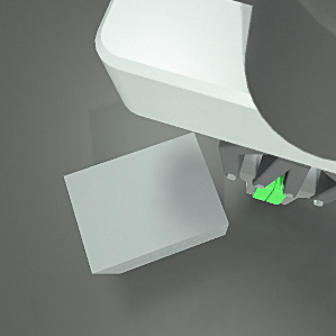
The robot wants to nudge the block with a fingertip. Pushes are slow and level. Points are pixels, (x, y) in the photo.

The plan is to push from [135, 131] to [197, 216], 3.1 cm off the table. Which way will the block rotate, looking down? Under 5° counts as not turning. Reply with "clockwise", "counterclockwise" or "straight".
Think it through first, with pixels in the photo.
In the photo, it goes mostly down.
The center of mass is at [153, 208].
The push's line passes right of the center of mass.
Pushing down, right of the center of mass, turns it clockwise.
Answer: clockwise
